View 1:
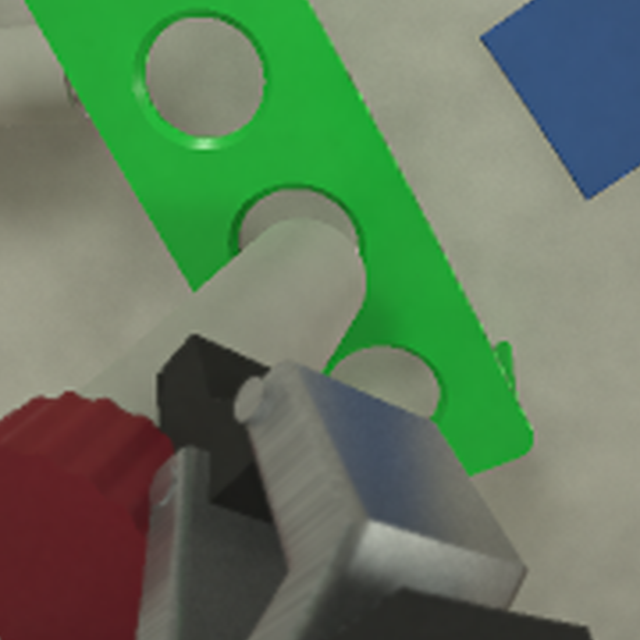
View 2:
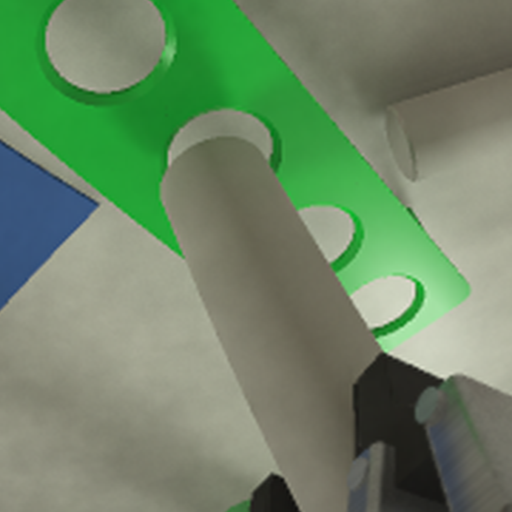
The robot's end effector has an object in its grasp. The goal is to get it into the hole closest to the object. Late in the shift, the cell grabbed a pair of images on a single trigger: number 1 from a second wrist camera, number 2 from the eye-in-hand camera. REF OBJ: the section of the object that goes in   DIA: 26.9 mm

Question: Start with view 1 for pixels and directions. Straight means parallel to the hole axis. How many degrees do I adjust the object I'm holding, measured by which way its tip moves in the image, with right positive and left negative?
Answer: -8°
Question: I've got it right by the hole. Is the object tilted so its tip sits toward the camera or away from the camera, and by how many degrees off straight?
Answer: Tip away from the camera, 2°
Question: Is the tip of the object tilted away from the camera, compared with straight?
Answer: Yes
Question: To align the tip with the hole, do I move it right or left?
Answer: left
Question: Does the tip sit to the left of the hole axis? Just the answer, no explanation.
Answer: no
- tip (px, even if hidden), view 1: (306, 277)
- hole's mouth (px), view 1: (296, 249)
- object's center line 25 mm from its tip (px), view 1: (269, 320)
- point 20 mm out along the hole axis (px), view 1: (280, 287)
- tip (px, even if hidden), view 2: (213, 179)
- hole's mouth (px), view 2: (222, 159)
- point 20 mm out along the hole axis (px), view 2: (238, 209)
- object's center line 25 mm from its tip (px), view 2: (249, 252)
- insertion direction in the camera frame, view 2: [-0.35, -0.56, 0.76]
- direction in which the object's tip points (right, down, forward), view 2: [-0.46, -0.59, 0.67]
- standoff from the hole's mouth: 10 mm
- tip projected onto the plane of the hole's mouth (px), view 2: (206, 156)
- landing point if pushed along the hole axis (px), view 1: (312, 259)
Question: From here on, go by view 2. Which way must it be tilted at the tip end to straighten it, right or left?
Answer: right
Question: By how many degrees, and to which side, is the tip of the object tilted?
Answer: 7° to the left
